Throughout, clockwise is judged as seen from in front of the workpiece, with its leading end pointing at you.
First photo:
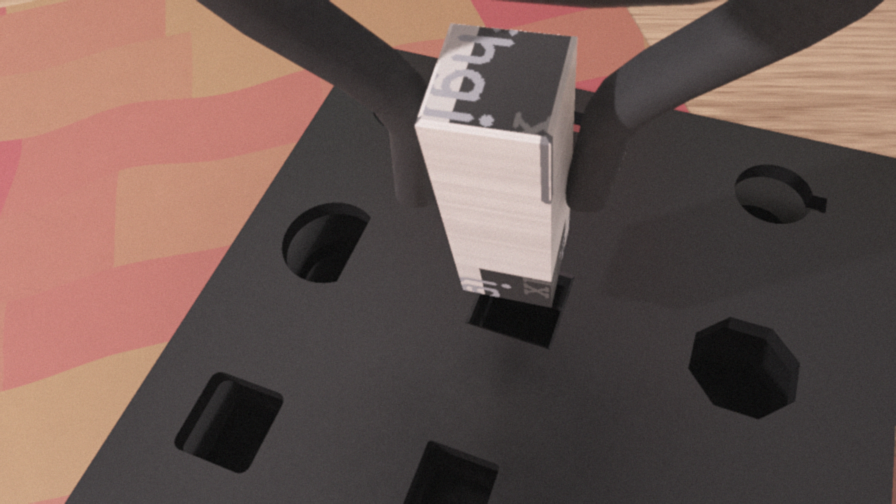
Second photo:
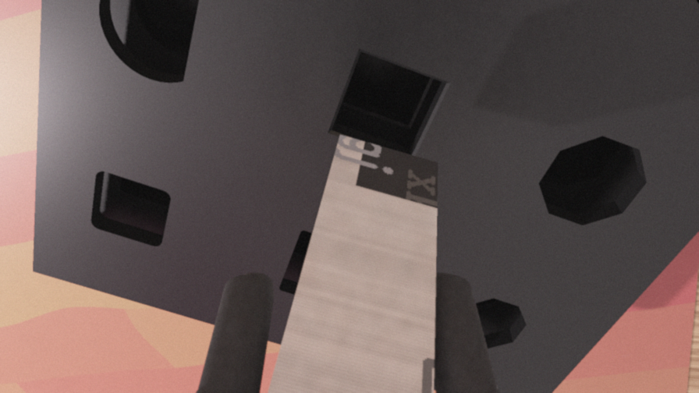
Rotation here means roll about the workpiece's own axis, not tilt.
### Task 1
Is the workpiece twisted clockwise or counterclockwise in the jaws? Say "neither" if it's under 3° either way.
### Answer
Counterclockwise

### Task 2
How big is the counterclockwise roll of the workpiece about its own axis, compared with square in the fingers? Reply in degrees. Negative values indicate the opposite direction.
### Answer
14
